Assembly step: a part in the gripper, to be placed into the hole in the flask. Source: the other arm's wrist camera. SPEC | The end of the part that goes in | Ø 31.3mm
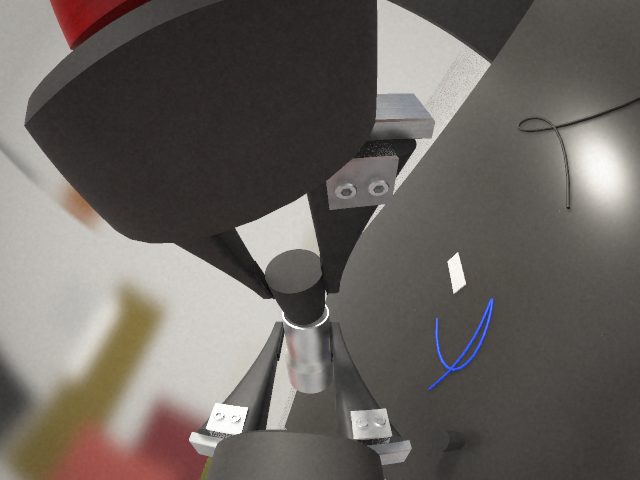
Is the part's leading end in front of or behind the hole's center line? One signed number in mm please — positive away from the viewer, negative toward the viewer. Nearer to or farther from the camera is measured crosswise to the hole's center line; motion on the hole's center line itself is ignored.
-10.7
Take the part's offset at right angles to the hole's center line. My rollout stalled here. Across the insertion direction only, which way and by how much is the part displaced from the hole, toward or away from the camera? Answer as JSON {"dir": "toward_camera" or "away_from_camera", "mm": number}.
{"dir": "toward_camera", "mm": 10.7}
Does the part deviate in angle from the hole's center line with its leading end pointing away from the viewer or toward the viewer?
Away
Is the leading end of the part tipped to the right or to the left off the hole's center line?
Right
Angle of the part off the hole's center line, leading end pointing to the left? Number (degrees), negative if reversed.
-7
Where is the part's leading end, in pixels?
(304, 307)
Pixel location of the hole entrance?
(305, 312)
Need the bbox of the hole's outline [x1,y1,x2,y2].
[283, 299, 327, 327]
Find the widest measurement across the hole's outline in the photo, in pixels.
44
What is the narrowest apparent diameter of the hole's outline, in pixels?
28
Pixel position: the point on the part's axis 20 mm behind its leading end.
(299, 289)
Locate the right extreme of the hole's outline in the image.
(327, 310)
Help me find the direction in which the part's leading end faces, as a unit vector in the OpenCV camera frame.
[0.12, 0.75, 0.65]
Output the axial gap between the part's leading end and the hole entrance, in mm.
13.4
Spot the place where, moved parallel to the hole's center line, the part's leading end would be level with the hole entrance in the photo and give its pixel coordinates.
(305, 322)
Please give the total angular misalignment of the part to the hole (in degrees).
17
